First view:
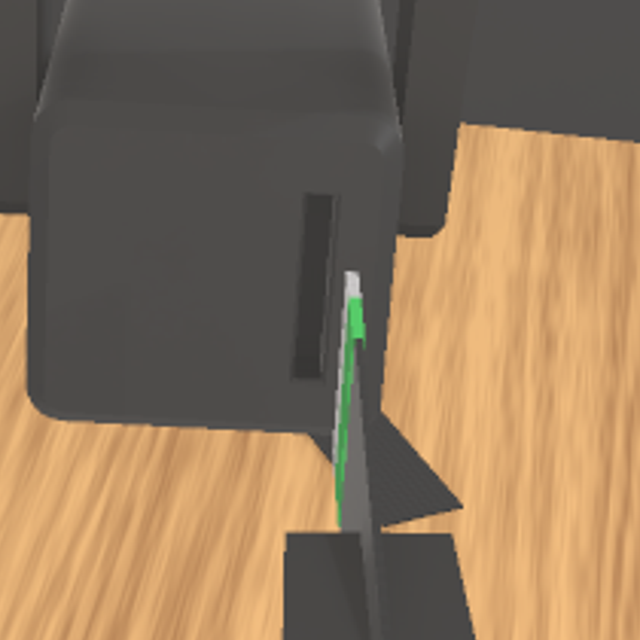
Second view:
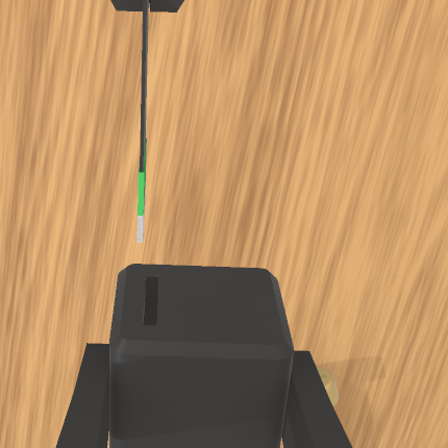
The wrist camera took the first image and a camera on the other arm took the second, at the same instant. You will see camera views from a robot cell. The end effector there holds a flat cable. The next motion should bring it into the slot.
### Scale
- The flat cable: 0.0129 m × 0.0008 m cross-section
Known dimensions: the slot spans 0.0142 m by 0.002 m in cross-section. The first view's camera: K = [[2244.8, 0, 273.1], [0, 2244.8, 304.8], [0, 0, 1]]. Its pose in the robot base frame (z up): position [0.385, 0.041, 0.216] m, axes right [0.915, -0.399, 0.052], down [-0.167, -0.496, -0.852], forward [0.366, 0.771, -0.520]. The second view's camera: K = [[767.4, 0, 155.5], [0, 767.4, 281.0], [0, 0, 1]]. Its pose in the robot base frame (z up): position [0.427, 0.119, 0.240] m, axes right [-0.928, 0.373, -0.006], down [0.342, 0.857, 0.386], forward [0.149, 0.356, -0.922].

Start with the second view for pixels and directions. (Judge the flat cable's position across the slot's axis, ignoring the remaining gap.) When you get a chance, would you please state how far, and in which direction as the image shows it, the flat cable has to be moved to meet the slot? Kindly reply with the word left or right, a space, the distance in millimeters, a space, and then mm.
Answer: right 1.7 mm
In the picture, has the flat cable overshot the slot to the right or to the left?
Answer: It has overshot to the left.
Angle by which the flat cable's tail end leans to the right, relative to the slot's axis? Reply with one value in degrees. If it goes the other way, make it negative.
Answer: 0
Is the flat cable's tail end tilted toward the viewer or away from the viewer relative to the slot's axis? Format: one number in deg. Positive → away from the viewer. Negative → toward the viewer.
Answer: 0
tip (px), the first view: (345, 363)
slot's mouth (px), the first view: (314, 290)
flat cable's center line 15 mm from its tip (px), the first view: (354, 474)
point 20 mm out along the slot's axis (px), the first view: (321, 421)
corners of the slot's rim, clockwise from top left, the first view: (307, 195), (336, 197), (321, 381), (293, 380)
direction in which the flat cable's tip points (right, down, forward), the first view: [-0.01, -0.41, 0.91]
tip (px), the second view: (141, 221)
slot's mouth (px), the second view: (151, 298)
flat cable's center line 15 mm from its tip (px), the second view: (143, 117)
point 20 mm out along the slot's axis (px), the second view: (154, 172)
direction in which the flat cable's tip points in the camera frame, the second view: [-0.03, 0.87, 0.50]
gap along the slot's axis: 12.8 mm
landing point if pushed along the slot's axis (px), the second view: (139, 300)
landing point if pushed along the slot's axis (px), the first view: (339, 283)
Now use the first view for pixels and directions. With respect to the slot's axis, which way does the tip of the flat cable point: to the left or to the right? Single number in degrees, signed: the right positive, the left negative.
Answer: 0
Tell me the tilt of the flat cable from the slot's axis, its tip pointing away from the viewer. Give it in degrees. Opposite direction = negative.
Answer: 0
